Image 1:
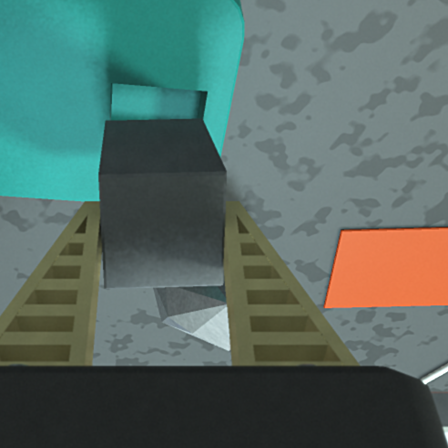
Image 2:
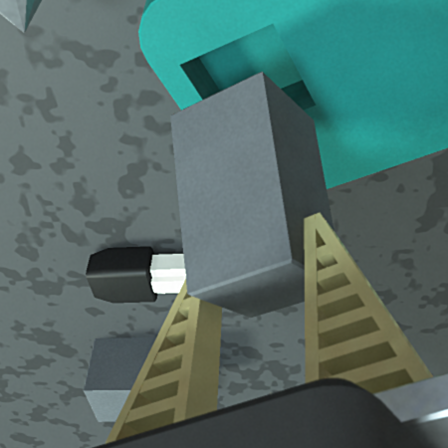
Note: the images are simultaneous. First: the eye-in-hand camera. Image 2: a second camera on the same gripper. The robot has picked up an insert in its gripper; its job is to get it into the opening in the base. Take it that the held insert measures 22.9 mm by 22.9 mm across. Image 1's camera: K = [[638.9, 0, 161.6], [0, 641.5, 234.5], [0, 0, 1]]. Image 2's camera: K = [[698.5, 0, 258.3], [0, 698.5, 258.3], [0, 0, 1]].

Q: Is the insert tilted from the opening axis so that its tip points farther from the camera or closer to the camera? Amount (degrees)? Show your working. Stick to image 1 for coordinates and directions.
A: If it were straight, the insert would be seen about 39° from end-on
It's seen about 18° from end-on
Its rear end leans 39 - 18 = 21° closer to the camera, so its tip points farther from the camera
Answer: farther, 21°
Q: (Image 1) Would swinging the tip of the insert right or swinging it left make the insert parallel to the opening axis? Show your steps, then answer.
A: Tip at (154, 165)
30 mm back along its center line: (160, 210)
If it were straight, that would be at (153, 255)
The difference has a component of 6.4 px right
At about 4.87 px/mm, that's 6.4 / 4.87 = 1.3 mm
Its rear end leans asin(1.3 / 30) = 2° that way, so its tip points left
Answer: right
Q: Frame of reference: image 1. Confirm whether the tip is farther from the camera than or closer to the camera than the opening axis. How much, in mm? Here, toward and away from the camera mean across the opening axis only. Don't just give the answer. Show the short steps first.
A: Image 1: tip at (154, 165), opening at (155, 127)
Image 2: tip at (243, 116), opening at (249, 85)
Let g be the gap along the axis, d the offset away from image 1's camera, and s the offset to the right in image 1
s ≈ -0.1 mm
In image 1 it looks 9.1 mm out along the axis: 0.58 g + 0.81 d = 9.1
In image 2 it looks 6.6 mm out along the axis: 0.56 g - 0.68 d + 0.46 s = 6.6
Solving: g = 13.6 mm, d = 1.5 mm
Answer: farther, 1.5 mm
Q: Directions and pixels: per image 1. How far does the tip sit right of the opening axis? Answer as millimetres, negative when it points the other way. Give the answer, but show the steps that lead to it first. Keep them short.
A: Tip at (154, 165), opening at (155, 127)
Gap along the axis ≈ 13.6 mm
Pushed straight in, it lands at (155, 132)
Its miss has a component of 0.4 px left
Scale that way ≈ 3.88 px/mm
Offset = 0.4 / 3.88 = 0.1 mm
Answer: -0.1
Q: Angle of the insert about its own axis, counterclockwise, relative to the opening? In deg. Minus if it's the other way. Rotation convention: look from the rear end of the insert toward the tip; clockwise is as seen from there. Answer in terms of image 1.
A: 5
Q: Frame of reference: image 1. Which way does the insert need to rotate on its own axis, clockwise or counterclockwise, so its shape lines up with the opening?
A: clockwise
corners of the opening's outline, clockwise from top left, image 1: (111, 83), (207, 91), (195, 166), (107, 160)
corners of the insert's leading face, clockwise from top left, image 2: (173, 113), (261, 71), (310, 118), (229, 153)
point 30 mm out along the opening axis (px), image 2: (244, 170)
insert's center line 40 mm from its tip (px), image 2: (267, 286)
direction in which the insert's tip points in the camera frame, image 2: [-0.13, -0.92, 0.37]
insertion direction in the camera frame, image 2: [0.02, -0.75, 0.67]
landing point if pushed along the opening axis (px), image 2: (246, 80)
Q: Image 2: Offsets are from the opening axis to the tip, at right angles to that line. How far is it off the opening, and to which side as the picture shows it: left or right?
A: 0.8 mm to the left
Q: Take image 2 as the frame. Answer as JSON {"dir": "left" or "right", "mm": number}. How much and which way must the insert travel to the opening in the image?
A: {"dir": "right", "mm": 0.8}
